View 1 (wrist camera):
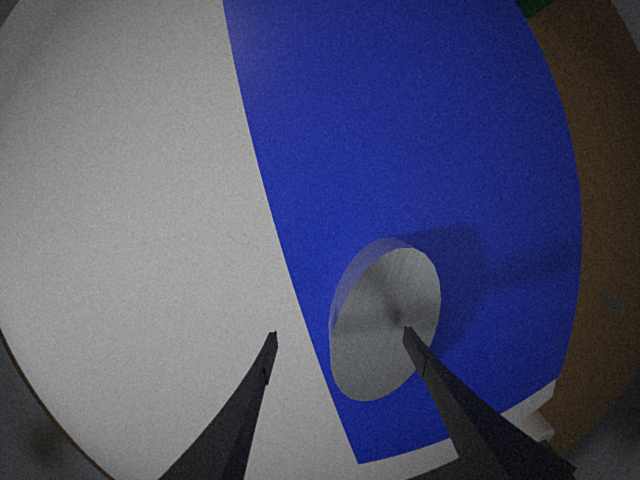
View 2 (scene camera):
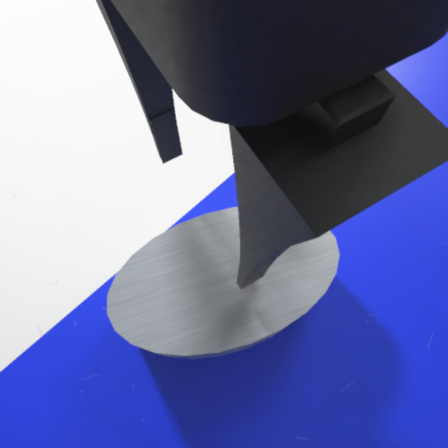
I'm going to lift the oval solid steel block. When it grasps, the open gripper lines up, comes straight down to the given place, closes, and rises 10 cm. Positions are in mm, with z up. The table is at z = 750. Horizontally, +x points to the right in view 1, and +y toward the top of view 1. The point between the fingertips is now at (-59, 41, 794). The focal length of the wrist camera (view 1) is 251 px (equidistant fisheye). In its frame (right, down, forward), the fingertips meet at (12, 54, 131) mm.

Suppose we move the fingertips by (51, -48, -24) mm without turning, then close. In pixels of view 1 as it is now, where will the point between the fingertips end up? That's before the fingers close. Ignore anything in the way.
(404, 370)

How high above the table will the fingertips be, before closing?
20 mm

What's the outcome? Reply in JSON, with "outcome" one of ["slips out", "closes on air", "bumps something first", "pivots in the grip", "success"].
{"outcome": "bumps something first"}

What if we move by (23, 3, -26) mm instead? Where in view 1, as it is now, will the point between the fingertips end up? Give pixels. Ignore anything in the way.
(373, 312)

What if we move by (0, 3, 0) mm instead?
(341, 334)

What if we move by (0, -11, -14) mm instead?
(339, 341)

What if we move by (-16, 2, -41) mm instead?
(313, 305)
